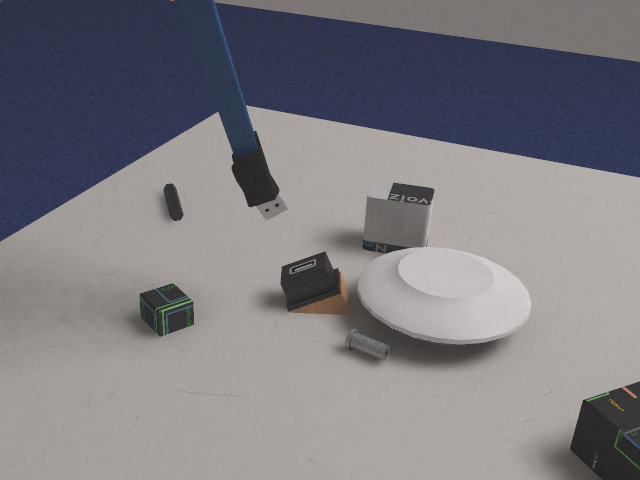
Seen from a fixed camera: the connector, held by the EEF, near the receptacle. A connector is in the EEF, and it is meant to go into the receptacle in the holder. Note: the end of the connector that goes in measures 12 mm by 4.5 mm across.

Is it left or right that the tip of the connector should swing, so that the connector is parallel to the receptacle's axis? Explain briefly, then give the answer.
Tip at x=276, y=212
10 mm back along its center line: x=267, y=198
If it were straight, that would be at x=267, y=195
The difference has a component of 2.0 px left
At about 2.11 px/mm, that's 2.0 / 2.11 = 0.9 mm
Its back end leans asin(0.9 / 10) = 5° that way, so its tip points right
Answer: left
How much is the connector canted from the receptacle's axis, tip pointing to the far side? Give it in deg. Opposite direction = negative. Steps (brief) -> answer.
Tip at x=276, y=212
10 mm back along its center line: x=267, y=198
If it were straight, that would be at x=267, y=195
The difference has a component of 2.3 px to the near side
At about 0.78 px/mm, that's 2.3 / 0.78 = 2.9 mm
Its back end leans asin(2.9 / 10) = 17° that way, so its tip points to the far side
Answer: 17
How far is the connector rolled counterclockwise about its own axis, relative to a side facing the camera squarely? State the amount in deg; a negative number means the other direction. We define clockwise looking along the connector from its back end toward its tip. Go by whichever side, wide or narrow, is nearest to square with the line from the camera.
-8
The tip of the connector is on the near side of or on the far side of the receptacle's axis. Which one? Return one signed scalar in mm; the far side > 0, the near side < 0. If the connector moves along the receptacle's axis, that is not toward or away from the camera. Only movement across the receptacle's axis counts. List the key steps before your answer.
Tip at x=276, y=212, receptacle at x=302, y=266
Gap along the axis ≈ 34.9 mm
Pushed straight in, it lands at x=303, y=270
Its miss has a component of 3.8 px to the near side
Scale that way ≈ 0.92 px/mm
Offset = 3.8 / 0.92 = 4.1 mm
Answer: -4.1
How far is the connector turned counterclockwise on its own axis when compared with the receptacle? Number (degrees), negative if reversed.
9
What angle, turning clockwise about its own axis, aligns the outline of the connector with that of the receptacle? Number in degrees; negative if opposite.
9
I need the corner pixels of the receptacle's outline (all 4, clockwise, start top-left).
x=291, y=268, x=314, y=260, x=314, y=265, x=291, y=273
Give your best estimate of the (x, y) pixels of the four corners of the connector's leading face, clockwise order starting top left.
x=264, y=215, x=286, y=204, x=288, y=209, x=266, y=221
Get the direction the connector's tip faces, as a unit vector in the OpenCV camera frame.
[0.38, 0.62, 0.69]
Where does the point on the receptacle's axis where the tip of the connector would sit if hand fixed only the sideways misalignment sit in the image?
x=275, y=209
